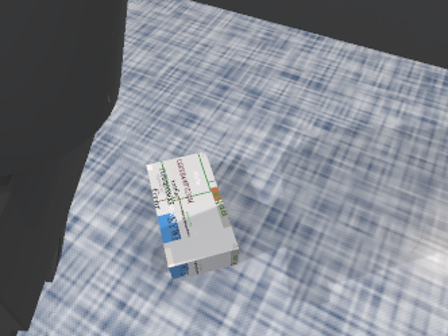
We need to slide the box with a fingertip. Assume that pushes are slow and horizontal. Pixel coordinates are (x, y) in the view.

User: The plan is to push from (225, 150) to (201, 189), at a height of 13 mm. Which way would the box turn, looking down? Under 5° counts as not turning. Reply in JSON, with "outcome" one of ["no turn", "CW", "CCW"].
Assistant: {"outcome": "CCW"}
